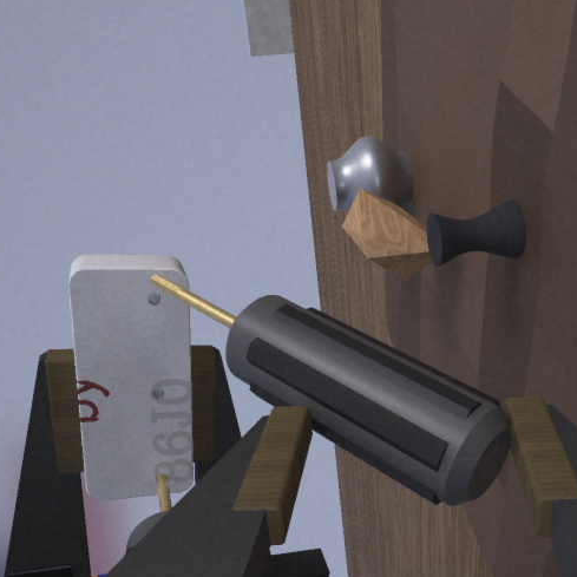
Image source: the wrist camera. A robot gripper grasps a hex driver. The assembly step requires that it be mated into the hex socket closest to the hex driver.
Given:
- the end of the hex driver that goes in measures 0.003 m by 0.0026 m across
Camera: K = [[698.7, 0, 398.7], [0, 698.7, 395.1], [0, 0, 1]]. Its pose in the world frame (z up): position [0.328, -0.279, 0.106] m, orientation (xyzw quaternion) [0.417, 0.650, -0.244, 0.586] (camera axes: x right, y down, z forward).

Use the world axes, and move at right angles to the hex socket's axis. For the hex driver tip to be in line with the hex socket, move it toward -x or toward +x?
+x
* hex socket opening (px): (154, 299)

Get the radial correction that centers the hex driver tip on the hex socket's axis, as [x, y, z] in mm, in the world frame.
[6.2, 1.1, 1.2]
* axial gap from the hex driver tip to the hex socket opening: 5.2 mm

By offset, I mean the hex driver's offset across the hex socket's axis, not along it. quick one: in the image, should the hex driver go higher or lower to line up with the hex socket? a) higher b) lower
b

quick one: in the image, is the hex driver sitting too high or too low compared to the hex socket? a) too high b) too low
a
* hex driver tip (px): (155, 279)

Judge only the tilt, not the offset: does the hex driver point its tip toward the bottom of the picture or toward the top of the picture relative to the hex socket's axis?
up
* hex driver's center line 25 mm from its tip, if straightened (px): (162, 307)

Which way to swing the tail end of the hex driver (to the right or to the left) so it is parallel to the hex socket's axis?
left

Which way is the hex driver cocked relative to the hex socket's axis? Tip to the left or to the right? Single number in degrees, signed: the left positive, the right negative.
31.8
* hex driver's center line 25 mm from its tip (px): (223, 317)

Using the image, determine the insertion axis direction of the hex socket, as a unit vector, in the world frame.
[0.15, -0.98, 0.11]
